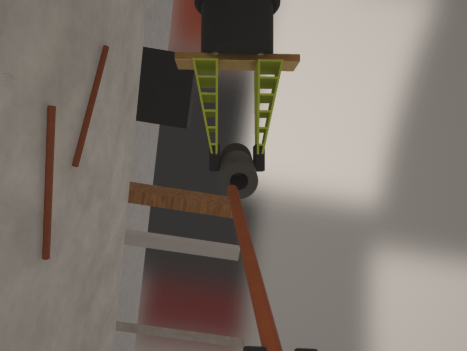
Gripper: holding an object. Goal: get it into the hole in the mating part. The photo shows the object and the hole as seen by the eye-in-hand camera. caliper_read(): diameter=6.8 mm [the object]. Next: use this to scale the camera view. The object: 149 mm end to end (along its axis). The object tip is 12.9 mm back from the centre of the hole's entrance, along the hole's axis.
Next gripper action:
Tilt the object's back end 4° left and 7° toward the camera, pivoting on its leading end. Shift the object 5 mm right. Then push it straight in.
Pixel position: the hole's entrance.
(239, 181)
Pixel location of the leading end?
(232, 189)
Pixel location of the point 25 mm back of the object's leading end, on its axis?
(237, 209)
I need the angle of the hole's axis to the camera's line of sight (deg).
21
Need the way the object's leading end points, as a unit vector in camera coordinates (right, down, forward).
[-0.12, -0.44, 0.89]
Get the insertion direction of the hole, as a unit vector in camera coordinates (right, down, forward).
[-0.04, -0.33, 0.94]
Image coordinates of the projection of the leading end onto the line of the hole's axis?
(240, 188)
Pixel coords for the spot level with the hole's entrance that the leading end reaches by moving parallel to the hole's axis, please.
(231, 182)
